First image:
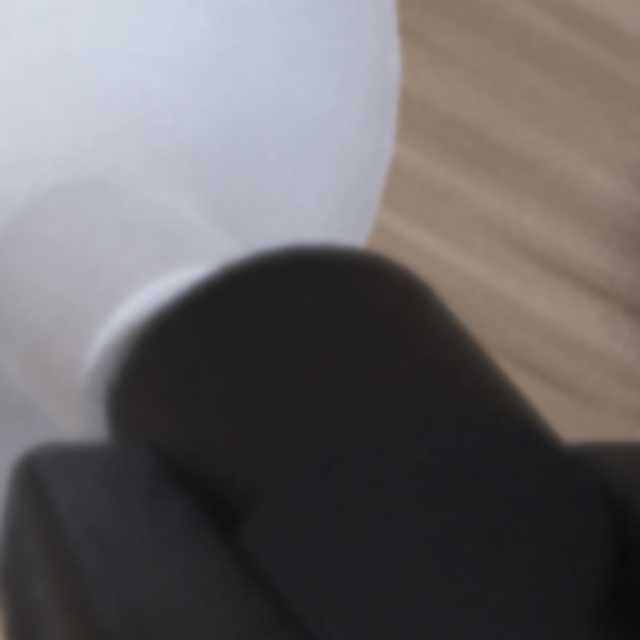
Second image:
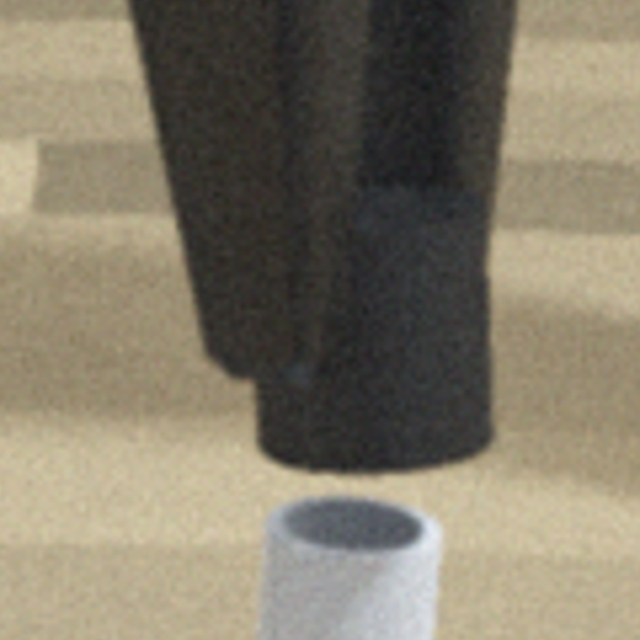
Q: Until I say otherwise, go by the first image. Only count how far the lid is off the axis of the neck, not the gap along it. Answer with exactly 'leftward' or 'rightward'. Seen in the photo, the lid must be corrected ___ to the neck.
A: leftward
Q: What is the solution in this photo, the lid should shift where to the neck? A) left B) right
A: A
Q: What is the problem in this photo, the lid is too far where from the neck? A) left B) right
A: B
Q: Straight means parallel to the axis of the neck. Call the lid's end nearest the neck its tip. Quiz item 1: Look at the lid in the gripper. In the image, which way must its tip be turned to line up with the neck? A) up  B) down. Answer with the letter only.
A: B
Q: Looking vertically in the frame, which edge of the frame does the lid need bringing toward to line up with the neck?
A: The bottom edge
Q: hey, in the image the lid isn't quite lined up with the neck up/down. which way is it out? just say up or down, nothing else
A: up
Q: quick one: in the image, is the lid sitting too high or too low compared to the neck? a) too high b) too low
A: a
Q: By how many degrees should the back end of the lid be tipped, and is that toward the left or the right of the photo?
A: 2°, toward the right.
